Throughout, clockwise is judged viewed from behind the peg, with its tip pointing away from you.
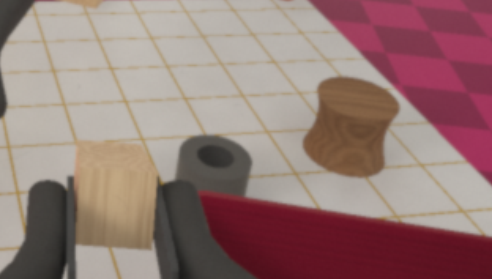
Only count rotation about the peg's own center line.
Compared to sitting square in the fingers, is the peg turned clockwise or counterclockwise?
clockwise

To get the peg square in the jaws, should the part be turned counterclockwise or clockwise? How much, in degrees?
counterclockwise, 4.1 deg
